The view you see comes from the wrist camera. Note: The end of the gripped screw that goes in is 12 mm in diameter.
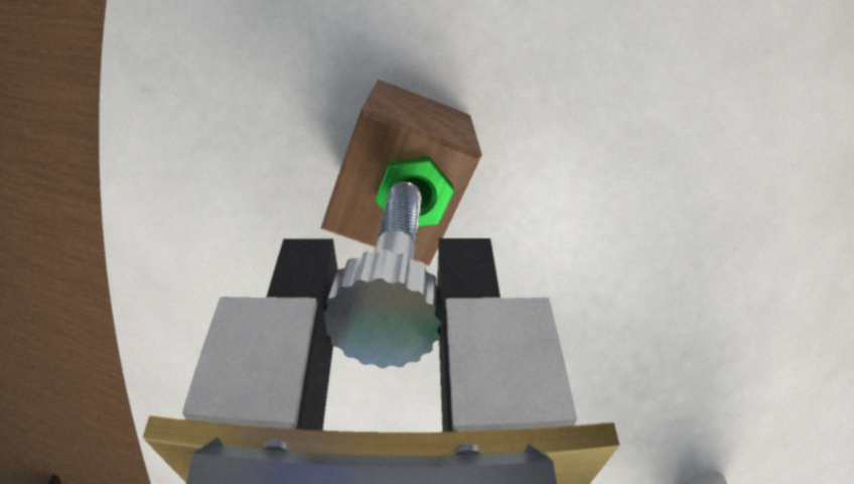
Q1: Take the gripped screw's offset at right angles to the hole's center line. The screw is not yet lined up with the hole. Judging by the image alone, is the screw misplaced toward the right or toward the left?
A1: Toward the left
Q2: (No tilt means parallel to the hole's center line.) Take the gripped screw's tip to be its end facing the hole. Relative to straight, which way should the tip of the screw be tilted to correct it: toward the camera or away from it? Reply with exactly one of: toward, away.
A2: away
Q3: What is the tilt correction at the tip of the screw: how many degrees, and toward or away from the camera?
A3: 2° away from the camera
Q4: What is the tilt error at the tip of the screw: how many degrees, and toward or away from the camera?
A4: 2° toward the camera
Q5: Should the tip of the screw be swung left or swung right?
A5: It should be swung left.
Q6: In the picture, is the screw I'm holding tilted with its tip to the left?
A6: No
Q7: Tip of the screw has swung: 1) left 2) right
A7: 2
